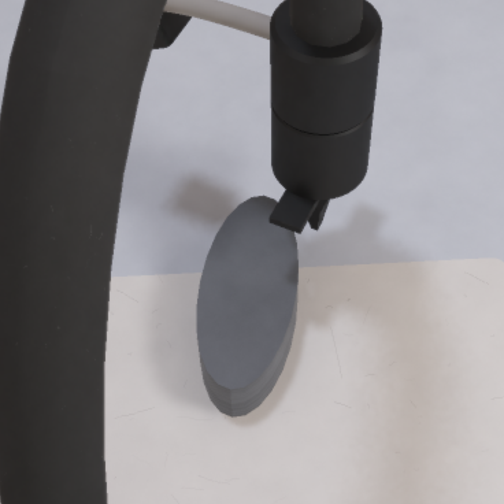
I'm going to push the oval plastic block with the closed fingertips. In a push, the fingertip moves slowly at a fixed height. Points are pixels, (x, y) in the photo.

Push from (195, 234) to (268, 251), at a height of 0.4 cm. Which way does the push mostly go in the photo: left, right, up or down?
right

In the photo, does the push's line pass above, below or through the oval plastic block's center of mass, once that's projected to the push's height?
Above it

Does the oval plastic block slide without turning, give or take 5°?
No.
